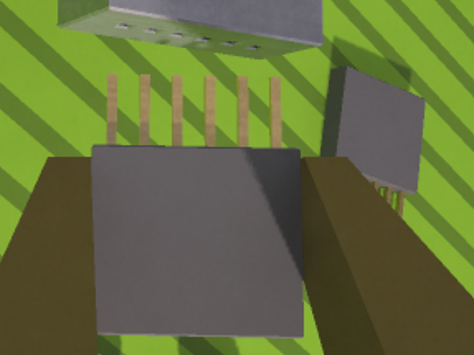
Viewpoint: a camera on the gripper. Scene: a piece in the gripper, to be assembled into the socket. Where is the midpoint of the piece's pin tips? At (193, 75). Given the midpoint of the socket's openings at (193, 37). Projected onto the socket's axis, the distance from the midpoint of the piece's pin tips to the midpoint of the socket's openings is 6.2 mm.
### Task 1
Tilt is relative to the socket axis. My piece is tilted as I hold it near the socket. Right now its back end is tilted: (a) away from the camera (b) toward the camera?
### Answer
a
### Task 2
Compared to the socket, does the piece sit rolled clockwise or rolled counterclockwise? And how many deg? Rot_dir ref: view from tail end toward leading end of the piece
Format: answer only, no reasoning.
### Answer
Counterclockwise, 29°
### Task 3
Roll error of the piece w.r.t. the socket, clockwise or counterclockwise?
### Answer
Counterclockwise
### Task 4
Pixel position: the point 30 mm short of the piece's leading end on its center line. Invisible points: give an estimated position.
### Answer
(193, 272)
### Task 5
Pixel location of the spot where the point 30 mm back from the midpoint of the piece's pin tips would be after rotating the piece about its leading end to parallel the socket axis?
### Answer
(192, 272)
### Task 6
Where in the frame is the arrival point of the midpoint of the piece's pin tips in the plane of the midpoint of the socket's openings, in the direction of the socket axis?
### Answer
(193, 37)
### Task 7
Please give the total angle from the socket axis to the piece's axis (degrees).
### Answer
2°
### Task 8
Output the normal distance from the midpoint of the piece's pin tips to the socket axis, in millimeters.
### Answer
0 mm
